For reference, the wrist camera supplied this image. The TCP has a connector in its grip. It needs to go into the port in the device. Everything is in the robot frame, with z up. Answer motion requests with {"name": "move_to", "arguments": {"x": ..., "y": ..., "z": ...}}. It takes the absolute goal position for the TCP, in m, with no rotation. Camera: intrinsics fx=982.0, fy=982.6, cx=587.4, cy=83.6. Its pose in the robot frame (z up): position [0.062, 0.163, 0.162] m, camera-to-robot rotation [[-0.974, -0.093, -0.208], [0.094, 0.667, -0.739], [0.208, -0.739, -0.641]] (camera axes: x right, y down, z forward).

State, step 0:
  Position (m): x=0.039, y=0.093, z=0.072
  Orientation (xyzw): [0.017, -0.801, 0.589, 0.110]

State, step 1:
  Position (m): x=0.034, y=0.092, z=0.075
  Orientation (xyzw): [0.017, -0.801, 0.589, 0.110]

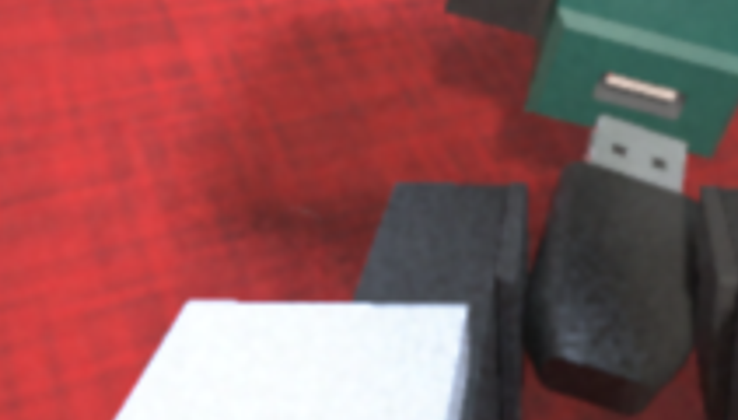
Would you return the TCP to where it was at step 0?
{"name": "move_to", "arguments": {"x": 0.039, "y": 0.093, "z": 0.072}}
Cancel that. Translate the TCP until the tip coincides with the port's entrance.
{"name": "move_to", "arguments": {"x": 0.033, "y": 0.083, "z": 0.075}}
